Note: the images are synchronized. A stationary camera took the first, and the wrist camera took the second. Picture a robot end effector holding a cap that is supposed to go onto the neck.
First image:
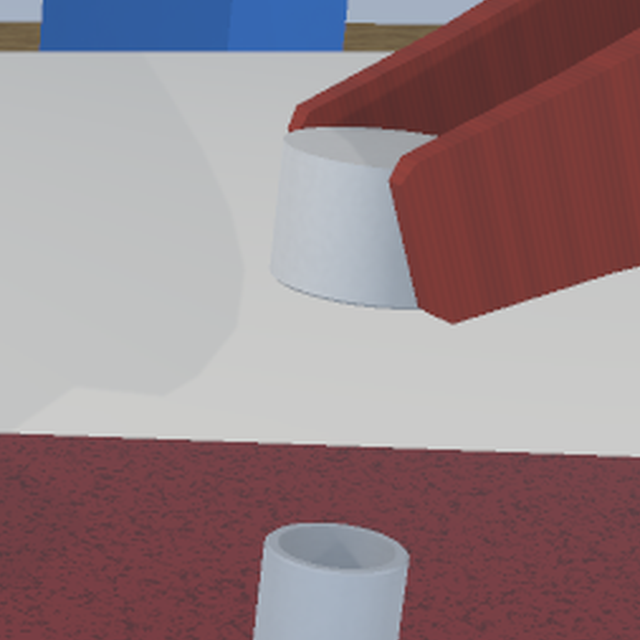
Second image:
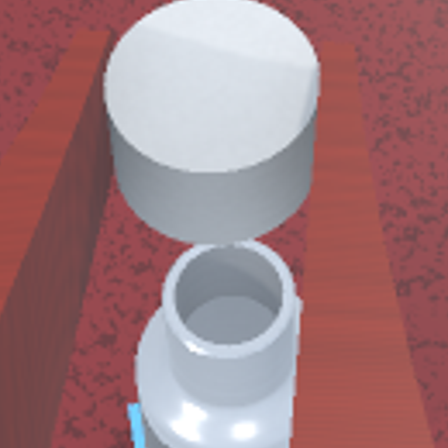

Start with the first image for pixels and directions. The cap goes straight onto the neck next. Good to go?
Yes. It's lined up and straight, so push it straight on.
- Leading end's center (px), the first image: [372, 282]
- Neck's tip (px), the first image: [337, 547]
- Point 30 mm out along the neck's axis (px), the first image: [379, 209]
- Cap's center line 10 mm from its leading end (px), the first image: [387, 163]
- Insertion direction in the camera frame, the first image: [-0.08, 0.91, 0.42]
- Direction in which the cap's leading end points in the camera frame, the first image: [-0.08, 0.91, 0.42]
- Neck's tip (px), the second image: [228, 294]
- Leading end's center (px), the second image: [216, 156]
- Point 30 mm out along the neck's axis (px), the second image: [219, 116]
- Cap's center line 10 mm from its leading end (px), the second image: [213, 88]
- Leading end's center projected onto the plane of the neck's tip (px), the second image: [224, 293]
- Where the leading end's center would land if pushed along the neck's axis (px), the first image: [338, 548]
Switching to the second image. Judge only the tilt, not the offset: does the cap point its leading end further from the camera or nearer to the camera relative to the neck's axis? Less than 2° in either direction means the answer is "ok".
ok
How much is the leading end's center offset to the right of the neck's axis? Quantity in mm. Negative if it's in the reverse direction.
-0.4
